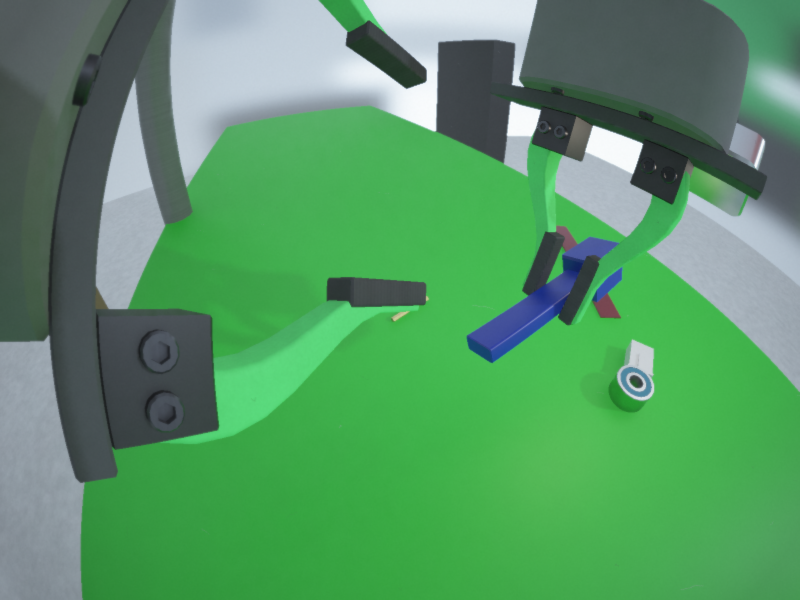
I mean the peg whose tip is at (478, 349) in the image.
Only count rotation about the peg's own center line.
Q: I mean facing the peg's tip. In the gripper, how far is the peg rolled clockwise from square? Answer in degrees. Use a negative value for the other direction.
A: -18
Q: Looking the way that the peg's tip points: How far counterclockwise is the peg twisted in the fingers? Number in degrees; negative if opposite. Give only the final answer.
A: -18
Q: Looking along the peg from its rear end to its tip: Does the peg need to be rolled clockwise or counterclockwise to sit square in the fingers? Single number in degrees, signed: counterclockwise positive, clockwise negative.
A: 18
